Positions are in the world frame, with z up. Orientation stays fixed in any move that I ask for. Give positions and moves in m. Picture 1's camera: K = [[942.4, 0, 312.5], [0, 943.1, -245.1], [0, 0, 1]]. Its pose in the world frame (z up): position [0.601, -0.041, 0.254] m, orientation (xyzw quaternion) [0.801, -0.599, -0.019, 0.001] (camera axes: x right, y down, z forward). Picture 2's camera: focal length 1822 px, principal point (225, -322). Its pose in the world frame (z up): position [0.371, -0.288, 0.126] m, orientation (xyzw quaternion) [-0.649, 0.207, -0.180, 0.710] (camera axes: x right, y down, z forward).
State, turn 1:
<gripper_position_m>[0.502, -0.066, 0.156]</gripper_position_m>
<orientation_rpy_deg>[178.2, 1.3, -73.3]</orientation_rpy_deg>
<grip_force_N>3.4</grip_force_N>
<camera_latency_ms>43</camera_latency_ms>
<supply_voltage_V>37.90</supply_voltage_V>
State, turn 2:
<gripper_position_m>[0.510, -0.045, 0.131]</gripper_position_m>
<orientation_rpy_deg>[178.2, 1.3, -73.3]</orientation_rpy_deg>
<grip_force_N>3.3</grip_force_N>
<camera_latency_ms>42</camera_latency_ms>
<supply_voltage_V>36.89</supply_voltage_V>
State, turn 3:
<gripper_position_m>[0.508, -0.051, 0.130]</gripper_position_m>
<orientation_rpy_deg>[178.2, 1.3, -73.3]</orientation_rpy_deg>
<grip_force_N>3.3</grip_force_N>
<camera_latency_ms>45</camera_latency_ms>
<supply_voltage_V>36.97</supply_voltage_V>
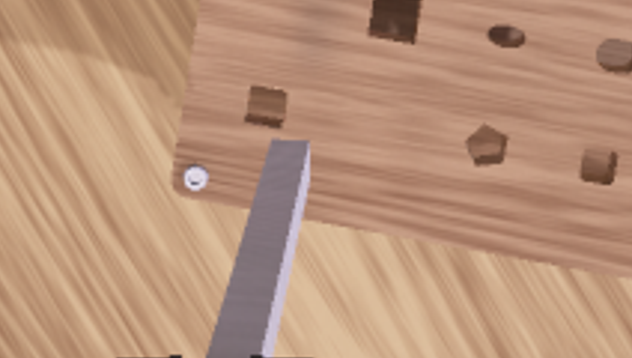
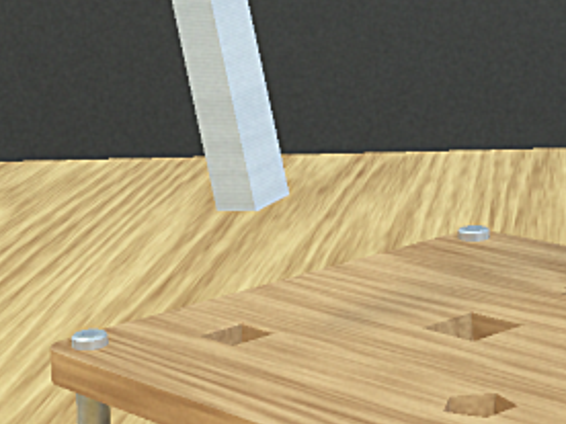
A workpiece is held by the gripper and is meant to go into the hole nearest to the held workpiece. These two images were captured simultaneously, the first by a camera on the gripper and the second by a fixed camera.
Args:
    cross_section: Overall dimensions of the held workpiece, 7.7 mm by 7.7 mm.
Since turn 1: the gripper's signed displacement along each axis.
[0.006, 0.015, -0.026]
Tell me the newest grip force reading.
3.3 N
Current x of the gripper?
0.508
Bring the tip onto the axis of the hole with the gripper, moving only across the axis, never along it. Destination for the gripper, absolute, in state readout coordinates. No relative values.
[0.508, -0.044, 0.130]
